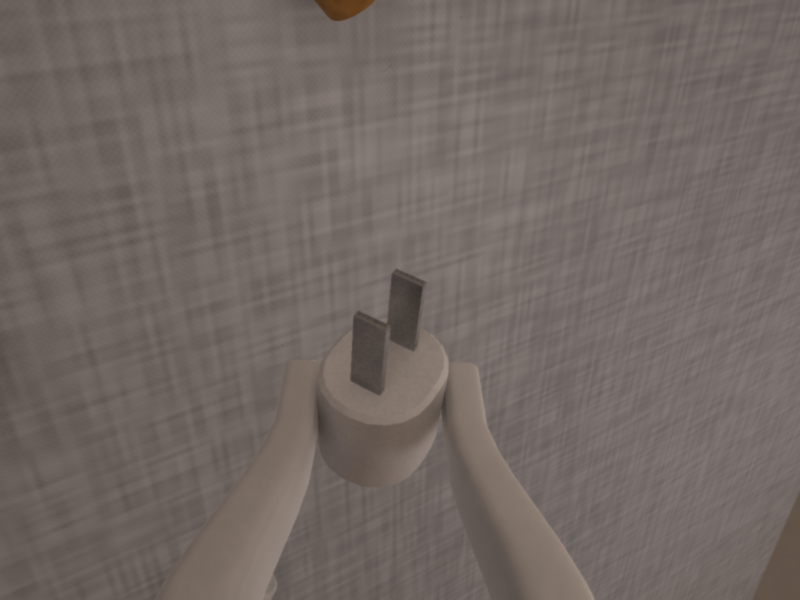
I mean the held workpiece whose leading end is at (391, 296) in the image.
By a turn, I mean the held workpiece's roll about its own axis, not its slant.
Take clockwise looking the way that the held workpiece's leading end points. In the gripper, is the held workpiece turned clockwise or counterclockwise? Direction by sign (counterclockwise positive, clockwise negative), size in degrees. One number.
29.9
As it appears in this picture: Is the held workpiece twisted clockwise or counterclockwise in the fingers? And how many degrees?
Clockwise, 29.9 degrees
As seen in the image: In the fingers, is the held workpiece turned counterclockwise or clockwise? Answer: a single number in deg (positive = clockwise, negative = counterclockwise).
29.9
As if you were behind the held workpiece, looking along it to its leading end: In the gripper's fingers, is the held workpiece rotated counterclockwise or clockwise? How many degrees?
Counterclockwise, 29.9 degrees
